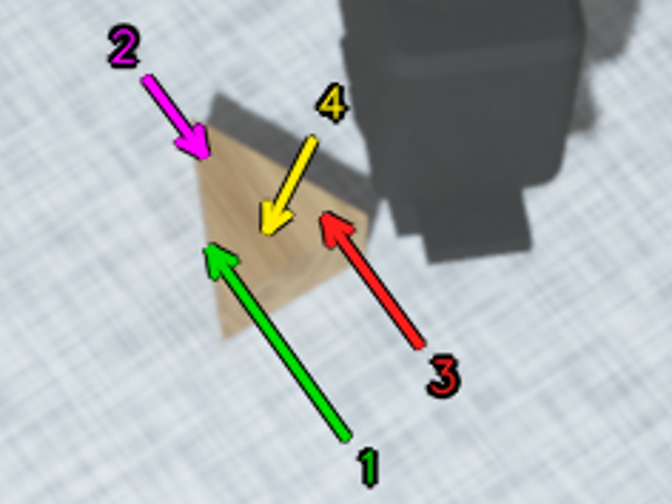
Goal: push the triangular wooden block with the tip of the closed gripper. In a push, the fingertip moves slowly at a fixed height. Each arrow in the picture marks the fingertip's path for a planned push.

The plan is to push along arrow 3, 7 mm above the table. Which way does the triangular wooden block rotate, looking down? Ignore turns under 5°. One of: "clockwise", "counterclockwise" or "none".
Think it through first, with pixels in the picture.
The push goes from (419, 344) to (326, 218).
In the picture, it goes mostly up.
The center of mass is at (259, 232). Projected to the push's height, it's at (259, 241).
The push's line passes right of the center of mass.
Pushing up, right of the center of mass, turns it counterclockwise.
Answer: counterclockwise
